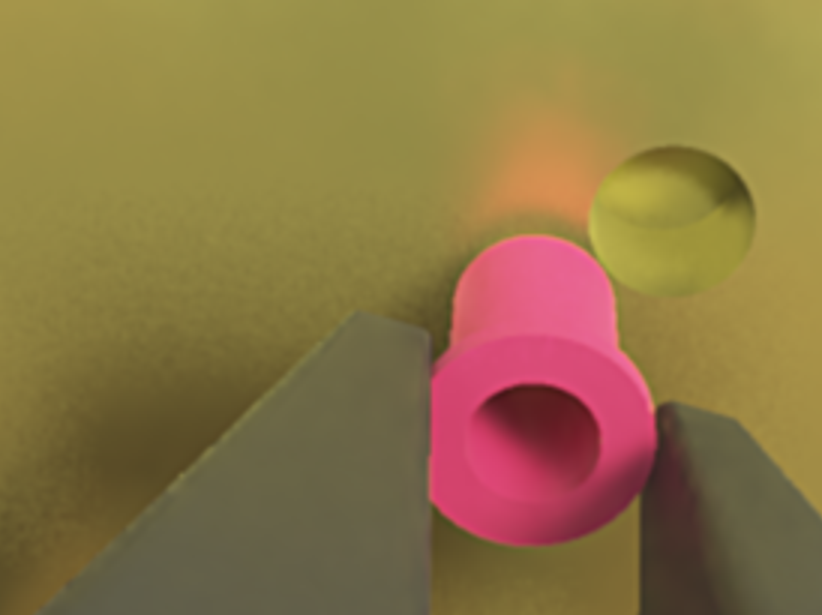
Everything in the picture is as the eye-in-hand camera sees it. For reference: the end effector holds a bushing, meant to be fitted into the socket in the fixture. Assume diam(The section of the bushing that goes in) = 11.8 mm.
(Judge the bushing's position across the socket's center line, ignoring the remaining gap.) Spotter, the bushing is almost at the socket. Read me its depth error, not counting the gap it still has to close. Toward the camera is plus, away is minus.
-5.0 mm
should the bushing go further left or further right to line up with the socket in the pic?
further right
